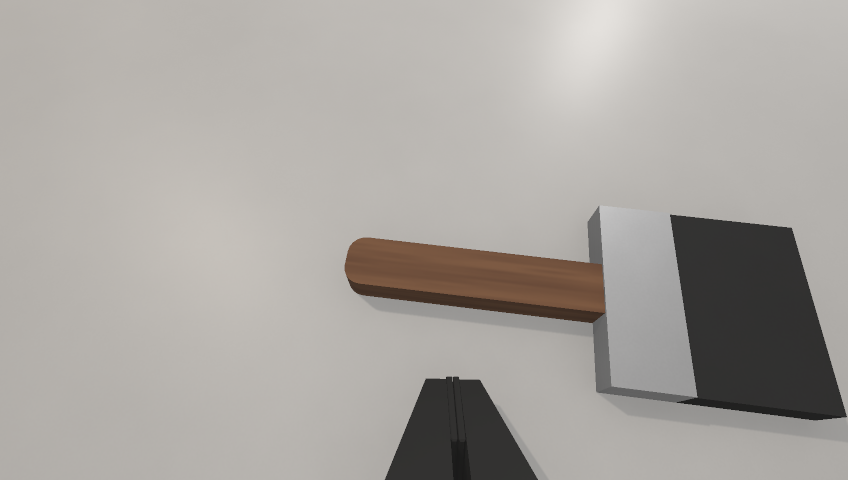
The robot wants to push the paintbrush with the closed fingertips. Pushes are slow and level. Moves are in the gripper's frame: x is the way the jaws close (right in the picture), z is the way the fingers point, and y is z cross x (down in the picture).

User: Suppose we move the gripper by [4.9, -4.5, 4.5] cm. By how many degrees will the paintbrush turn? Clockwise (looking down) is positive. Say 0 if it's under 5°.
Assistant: 33
